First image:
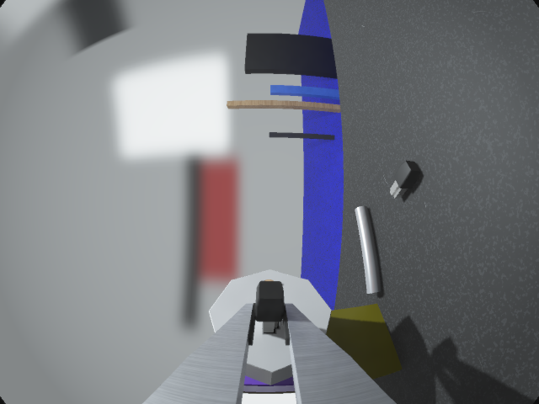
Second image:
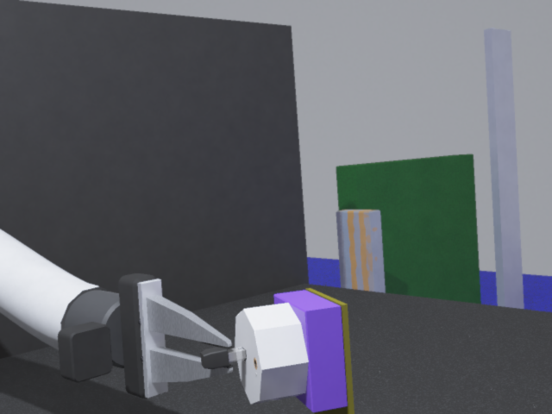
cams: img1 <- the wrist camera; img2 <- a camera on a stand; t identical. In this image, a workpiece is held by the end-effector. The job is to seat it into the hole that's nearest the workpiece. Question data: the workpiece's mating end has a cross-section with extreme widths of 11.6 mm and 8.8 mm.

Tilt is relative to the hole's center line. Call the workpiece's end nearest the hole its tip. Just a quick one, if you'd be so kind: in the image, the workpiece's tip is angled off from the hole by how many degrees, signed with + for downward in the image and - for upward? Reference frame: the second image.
-2°

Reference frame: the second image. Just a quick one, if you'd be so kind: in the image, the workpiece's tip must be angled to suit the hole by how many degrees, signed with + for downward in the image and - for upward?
+2°

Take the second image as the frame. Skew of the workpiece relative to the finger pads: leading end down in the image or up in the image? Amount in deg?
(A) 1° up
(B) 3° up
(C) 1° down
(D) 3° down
B
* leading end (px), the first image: (267, 324)
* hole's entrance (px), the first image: (269, 324)
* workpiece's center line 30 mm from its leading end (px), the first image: (270, 296)
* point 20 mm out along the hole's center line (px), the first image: (269, 308)
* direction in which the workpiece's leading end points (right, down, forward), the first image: [-0.04, 0.89, 0.45]
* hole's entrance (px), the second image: (244, 353)
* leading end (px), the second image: (243, 352)
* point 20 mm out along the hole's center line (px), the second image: (220, 357)
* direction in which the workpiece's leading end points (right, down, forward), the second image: [0.94, -0.12, 0.32]
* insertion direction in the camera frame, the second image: [0.95, -0.09, 0.30]
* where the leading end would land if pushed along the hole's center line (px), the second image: (244, 352)
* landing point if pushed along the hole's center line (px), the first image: (267, 324)

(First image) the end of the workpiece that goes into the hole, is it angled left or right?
left

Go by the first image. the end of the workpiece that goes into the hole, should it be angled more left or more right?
right
